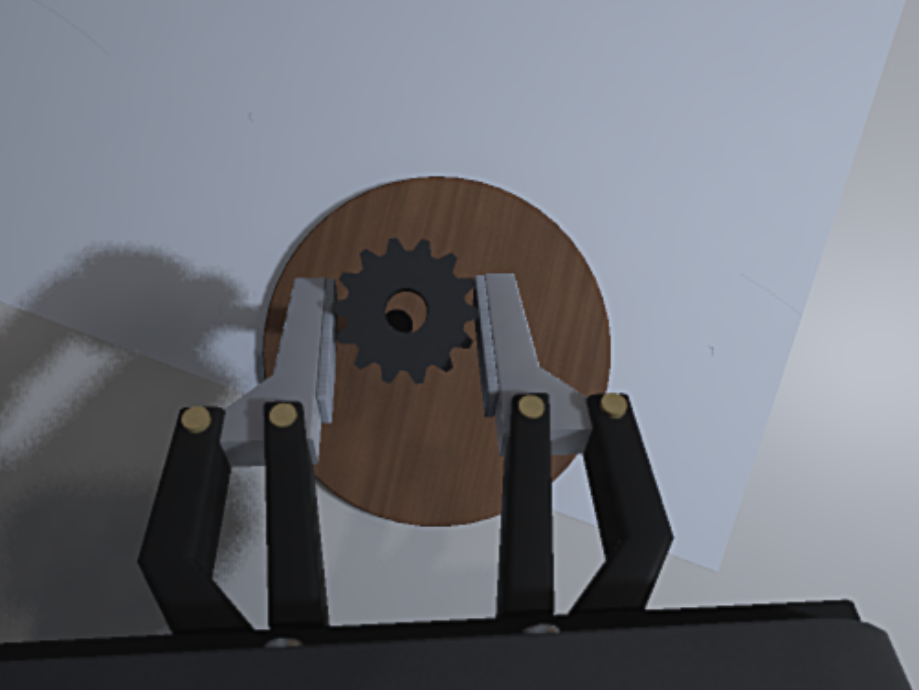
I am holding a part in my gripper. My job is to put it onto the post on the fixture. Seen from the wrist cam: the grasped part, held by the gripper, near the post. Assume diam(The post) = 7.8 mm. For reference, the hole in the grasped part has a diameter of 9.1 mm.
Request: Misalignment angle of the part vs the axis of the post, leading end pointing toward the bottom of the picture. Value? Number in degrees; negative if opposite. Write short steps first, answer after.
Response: Leading end at [406, 312]
10 mm back along its center line: [406, 310]
If it were straight, that would be at [406, 310]
The difference has a component of 0.0 px toward the bottom of the picture
At about 4.88 px/mm, that's 0.0 / 4.88 = 0.0 mm
Its rear end leans asin(0.0 / 10) = 0° that way
Answer: 0
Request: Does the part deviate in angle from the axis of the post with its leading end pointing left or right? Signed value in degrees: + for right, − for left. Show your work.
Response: Leading end at [406, 312]
10 mm back along its center line: [406, 310]
If it were straight, that would be at [406, 310]
The difference has a component of 0.0 px right
At about 4.88 px/mm, that's 0.0 / 4.88 = 0.0 mm
Its rear end leans asin(0.0 / 10) = 0° that way
Answer: 0
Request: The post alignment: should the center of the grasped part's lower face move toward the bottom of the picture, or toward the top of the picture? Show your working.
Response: Leading end at [406, 312], post at [396, 325]
Gap along the axis ≈ 15.0 mm
Pushed straight on, it lands at [406, 314]
Its miss has a component of 11.1 px toward the top of the picture
Scale that way ≈ 4.16 px/mm
Offset = 11.1 / 4.16 = 2.7 mm
Answer: Down
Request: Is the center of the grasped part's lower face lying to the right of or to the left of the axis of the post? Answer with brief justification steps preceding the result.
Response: Leading end at [406, 312], post at [396, 325]
Gap along the axis ≈ 15.0 mm
Pushed straight on, it lands at [406, 314]
Its miss has a component of 9.5 px right
Scale that way ≈ 4.16 px/mm
Offset = 9.5 / 4.16 = 2.3 mm
Answer: Right
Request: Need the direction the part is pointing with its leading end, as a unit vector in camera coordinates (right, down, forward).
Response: [-0.06, 0.08, 1.00]
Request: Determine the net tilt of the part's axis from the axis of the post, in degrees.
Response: 0°
